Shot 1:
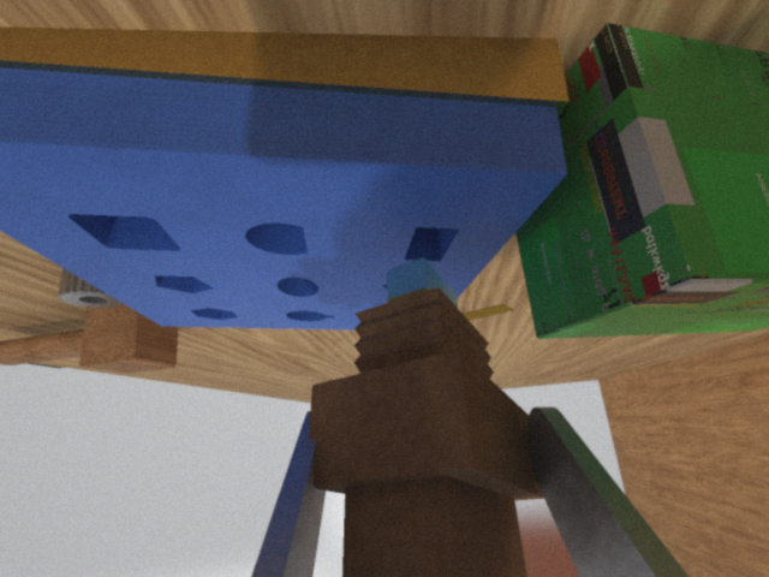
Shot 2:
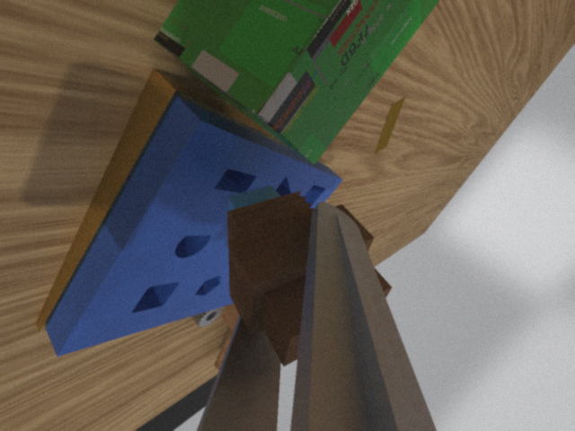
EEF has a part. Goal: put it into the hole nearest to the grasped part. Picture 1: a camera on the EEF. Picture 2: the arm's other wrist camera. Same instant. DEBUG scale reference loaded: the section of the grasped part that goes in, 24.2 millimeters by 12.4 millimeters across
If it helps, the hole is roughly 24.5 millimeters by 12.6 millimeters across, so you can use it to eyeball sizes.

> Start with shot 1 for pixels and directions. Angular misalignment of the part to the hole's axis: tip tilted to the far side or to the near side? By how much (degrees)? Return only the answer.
Far side, 13.8 degrees

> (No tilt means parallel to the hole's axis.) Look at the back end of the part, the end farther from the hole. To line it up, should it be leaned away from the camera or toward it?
Away

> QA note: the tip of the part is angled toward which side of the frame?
Left

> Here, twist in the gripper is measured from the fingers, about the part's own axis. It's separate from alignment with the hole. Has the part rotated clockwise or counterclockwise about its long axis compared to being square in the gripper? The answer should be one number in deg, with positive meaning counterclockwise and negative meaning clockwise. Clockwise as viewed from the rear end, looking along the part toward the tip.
30.0

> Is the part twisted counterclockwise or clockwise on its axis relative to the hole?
Counterclockwise

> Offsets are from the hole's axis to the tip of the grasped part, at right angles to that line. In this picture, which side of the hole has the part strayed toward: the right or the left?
It has strayed toward the left.

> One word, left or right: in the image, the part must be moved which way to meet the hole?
right

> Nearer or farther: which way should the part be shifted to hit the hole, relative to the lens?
Nearer

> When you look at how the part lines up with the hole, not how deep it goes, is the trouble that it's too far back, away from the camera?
Yes
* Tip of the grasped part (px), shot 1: (423, 282)
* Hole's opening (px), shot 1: (429, 245)
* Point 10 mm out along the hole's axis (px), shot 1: (430, 276)
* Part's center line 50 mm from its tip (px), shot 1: (436, 453)
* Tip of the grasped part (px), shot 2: (250, 199)
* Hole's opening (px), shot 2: (236, 182)
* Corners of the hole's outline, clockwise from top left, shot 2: (227, 168), (257, 176), (244, 193), (213, 188)
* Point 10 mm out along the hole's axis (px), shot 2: (247, 194)
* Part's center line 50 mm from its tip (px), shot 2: (300, 271)
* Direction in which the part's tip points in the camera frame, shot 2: [-0.49, -0.64, 0.59]
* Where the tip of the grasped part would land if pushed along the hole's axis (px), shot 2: (237, 185)
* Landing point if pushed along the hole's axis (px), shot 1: (422, 248)

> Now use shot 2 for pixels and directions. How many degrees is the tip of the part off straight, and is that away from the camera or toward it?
12.7°, away from the camera

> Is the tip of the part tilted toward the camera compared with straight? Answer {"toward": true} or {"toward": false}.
{"toward": false}
